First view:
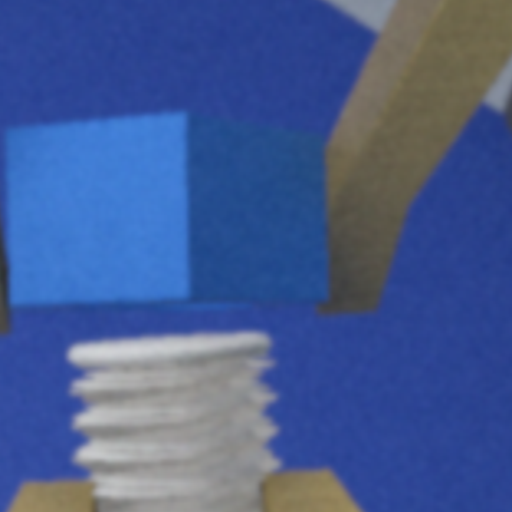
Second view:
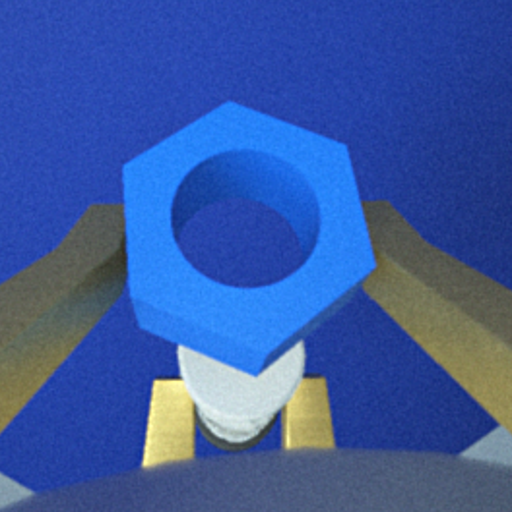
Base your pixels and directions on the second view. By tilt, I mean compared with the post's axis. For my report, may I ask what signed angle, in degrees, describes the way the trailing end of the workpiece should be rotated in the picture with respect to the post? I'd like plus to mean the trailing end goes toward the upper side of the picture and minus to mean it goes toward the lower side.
-2°
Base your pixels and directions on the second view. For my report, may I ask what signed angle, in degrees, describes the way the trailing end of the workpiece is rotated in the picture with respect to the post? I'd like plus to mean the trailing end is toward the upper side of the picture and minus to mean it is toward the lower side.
+2°
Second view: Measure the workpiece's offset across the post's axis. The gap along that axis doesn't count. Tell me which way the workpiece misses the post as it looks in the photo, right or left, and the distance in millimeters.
Left, 0.9 millimeters
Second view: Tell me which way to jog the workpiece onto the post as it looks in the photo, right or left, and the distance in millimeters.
Right, 0.9 millimeters
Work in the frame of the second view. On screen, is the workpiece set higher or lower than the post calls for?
higher
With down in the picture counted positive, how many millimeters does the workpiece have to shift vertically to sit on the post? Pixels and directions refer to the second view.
16.9 mm
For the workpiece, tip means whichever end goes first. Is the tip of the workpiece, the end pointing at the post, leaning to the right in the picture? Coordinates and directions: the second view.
No
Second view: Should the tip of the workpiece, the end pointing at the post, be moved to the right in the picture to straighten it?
Yes
